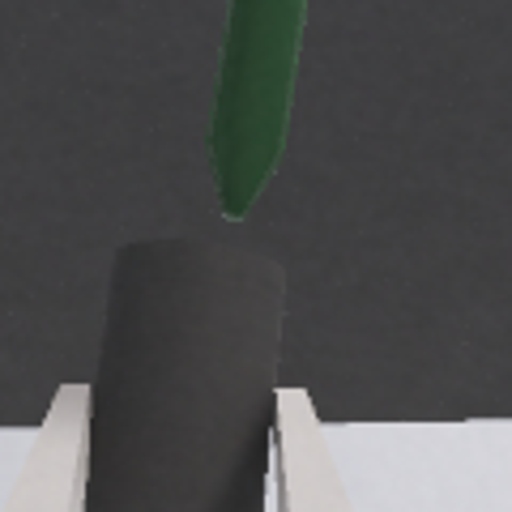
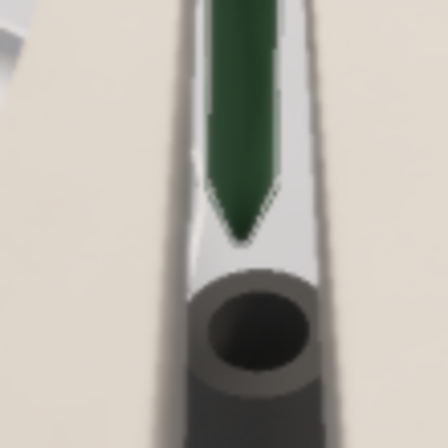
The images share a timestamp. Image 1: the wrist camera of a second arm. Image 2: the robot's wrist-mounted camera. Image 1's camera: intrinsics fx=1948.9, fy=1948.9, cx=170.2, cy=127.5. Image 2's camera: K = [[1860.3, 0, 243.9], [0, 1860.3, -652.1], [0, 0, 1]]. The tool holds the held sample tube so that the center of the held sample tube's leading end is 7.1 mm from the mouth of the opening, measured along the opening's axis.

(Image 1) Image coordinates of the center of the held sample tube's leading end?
[233, 218]
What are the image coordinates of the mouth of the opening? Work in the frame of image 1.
[198, 267]
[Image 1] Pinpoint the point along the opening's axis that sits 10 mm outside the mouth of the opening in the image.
[209, 175]
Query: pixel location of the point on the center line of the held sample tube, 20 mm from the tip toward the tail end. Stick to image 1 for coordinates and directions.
[260, 47]
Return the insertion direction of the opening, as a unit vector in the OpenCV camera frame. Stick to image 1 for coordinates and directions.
[-0.11, 0.93, -0.35]
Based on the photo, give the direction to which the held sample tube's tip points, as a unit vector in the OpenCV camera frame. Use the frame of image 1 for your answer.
[-0.16, 0.92, -0.34]
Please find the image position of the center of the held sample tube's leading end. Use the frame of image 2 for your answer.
[240, 242]
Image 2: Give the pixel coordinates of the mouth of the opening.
[258, 330]
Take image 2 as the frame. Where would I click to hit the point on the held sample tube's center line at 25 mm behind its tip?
[242, 46]
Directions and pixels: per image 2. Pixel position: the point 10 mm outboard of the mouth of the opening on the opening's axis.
[256, 255]
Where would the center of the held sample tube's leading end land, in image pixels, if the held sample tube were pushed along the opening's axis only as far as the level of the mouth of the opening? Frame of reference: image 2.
[242, 294]
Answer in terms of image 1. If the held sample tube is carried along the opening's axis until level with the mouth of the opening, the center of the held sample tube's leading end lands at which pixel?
[226, 282]
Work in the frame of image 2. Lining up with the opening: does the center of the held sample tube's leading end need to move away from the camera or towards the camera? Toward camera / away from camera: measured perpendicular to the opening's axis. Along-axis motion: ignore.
Towards
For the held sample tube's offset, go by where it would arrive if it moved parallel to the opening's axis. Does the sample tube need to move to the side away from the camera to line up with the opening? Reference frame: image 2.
No
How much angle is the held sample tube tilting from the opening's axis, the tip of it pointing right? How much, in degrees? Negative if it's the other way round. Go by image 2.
-2
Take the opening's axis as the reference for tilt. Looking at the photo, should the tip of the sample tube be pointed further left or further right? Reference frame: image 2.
It should be pointed further right.
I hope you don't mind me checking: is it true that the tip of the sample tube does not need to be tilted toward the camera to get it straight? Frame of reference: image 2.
Yes
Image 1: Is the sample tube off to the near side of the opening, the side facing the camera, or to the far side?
far
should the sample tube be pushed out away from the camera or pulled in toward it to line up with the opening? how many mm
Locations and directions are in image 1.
pulled in toward the camera, 4.7 mm
